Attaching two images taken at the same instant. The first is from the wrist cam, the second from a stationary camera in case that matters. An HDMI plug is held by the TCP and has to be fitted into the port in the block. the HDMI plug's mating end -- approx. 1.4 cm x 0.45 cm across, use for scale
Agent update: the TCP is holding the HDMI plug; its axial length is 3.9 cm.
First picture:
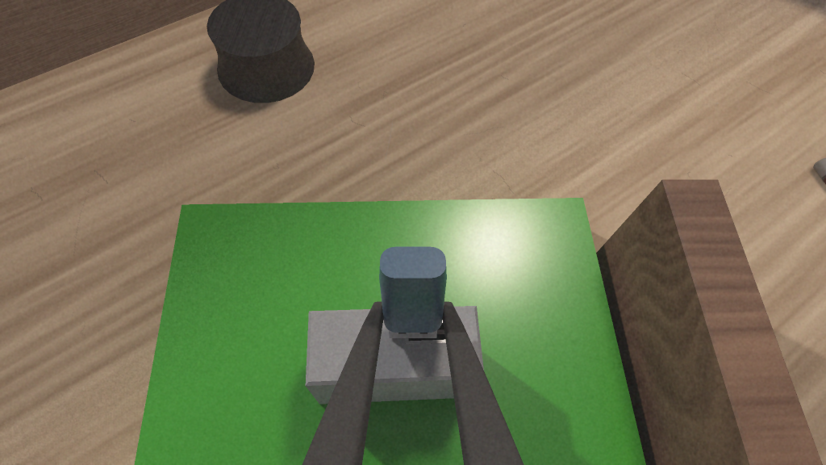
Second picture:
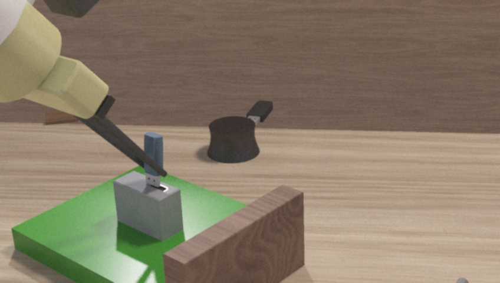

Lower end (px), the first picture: (413, 331)
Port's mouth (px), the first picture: (432, 331)
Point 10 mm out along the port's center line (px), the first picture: (435, 321)
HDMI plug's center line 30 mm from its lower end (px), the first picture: (413, 282)
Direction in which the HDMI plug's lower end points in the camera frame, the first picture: [0.00, 0.58, 0.82]
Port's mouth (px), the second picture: (159, 187)
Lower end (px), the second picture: (153, 184)
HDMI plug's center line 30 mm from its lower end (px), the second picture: (153, 146)
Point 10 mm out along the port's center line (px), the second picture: (158, 175)
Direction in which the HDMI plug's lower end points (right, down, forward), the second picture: [-0.02, 0.96, 0.29]
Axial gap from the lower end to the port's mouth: 0.7 mm
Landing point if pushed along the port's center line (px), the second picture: (153, 185)
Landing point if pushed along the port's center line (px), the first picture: (412, 332)

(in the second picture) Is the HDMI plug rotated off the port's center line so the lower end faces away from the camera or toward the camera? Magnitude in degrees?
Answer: Toward, 7 degrees

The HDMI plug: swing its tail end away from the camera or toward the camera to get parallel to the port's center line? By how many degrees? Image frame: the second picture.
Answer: Toward, 7 degrees

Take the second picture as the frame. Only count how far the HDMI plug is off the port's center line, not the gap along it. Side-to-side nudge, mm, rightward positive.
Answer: 3.9 mm

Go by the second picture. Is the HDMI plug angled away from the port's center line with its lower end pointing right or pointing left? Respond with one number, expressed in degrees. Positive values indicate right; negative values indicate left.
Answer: -5

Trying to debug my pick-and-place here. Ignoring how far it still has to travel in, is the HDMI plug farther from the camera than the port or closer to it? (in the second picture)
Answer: Farther

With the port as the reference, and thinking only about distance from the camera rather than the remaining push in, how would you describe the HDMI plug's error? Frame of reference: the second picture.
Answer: Further from the camera than the target
